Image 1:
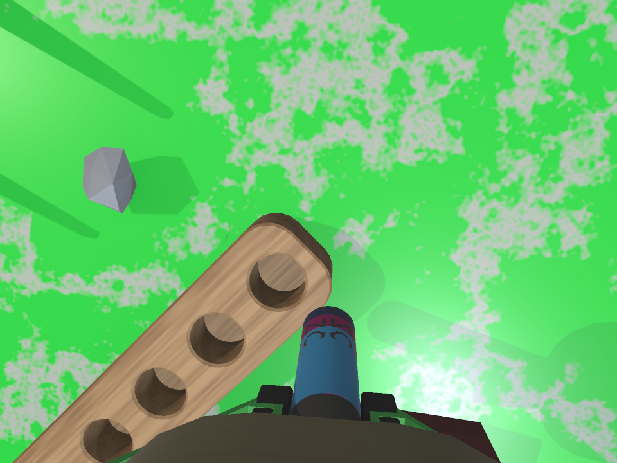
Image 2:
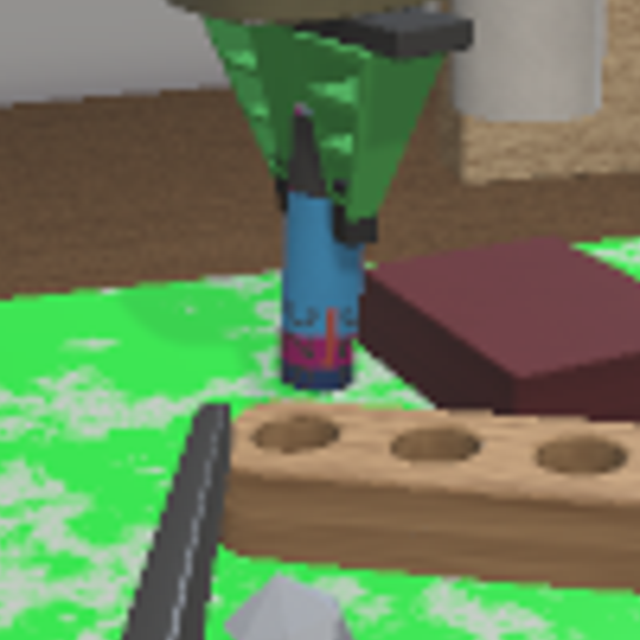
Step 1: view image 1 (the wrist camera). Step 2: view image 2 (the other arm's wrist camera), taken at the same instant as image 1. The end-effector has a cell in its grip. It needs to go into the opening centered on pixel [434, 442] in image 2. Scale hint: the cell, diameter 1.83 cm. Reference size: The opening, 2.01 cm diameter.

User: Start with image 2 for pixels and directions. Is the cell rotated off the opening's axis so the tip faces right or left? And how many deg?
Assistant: Left, 6 degrees

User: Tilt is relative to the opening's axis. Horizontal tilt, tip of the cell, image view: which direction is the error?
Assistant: Left

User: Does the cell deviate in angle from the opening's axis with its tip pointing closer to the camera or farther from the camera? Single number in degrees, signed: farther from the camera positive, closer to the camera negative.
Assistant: -4

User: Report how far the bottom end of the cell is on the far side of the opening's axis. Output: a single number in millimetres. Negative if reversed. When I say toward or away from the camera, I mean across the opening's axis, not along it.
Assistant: 31.8

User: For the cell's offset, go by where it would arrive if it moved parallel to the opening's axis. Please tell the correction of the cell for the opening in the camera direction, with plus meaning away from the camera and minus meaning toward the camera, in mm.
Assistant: -31.8 mm

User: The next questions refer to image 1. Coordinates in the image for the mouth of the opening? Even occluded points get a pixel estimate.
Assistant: (216, 340)

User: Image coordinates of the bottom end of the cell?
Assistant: (328, 329)

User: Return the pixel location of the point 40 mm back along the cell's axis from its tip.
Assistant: (325, 406)

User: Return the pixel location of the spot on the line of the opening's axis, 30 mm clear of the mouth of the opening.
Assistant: (189, 383)

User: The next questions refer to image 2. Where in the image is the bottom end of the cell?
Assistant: (315, 380)

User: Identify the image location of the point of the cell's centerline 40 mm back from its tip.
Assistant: (325, 216)

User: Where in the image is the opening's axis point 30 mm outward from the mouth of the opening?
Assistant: (433, 314)

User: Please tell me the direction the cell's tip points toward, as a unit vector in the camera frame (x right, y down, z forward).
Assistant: [-0.09, 0.95, 0.29]

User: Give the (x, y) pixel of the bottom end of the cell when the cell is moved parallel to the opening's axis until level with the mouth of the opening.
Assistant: (315, 389)

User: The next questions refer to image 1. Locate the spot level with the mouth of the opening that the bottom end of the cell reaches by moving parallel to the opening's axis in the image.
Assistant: (328, 326)

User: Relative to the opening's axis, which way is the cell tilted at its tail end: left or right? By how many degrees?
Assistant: Right, 2 degrees

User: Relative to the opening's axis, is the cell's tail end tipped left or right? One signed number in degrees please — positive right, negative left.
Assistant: 2
